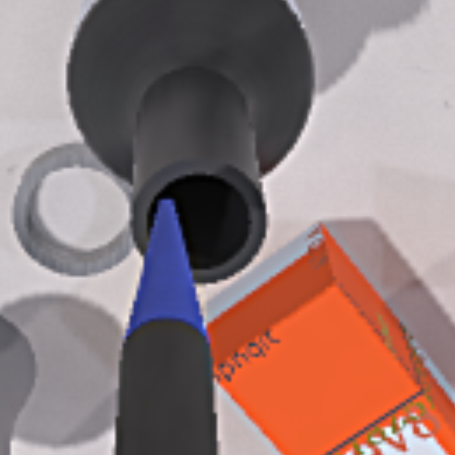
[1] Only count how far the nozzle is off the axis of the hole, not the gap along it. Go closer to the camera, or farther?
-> Farther.
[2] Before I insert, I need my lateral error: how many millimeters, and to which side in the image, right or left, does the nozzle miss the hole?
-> 5.2 mm, left
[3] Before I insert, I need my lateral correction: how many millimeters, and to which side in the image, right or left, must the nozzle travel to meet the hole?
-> 5.2 mm, right
